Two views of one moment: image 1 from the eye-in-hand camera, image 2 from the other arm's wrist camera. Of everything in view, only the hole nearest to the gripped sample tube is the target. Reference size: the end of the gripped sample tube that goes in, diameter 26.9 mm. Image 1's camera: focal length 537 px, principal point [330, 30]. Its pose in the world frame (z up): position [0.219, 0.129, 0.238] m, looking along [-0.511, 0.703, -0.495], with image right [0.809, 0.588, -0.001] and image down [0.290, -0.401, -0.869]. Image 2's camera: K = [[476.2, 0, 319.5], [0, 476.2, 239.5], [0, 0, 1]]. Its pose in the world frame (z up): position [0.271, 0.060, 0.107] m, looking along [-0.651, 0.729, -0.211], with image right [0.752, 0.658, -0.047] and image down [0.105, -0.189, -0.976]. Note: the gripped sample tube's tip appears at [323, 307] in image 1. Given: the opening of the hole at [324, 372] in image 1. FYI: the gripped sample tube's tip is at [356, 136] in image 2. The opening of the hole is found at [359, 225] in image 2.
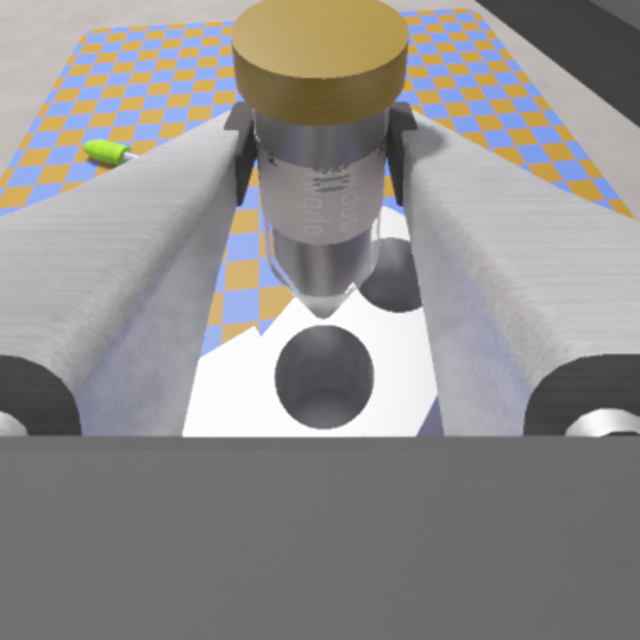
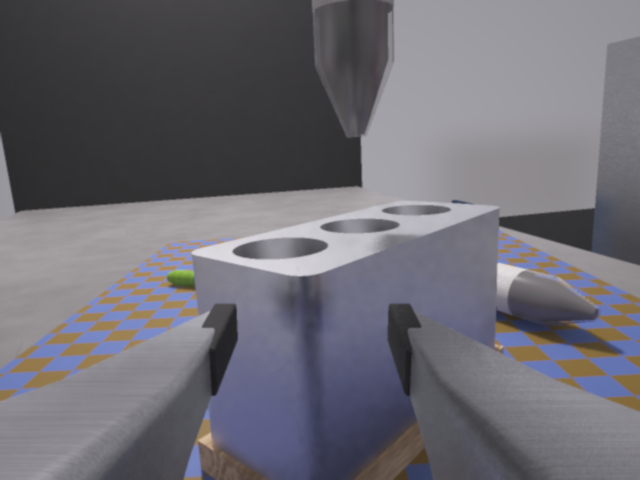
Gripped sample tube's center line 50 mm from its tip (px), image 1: [321, 163]
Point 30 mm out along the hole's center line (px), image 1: [323, 309]
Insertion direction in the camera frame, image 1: [0.00, 0.87, 0.50]
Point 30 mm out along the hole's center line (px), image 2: [357, 141]
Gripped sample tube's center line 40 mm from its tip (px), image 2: [353, 14]
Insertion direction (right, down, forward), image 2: [0.05, 0.98, 0.21]
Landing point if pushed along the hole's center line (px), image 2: [359, 225]
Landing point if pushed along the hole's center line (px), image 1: [323, 374]

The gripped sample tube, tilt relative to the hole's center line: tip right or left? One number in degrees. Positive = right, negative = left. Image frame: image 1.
0
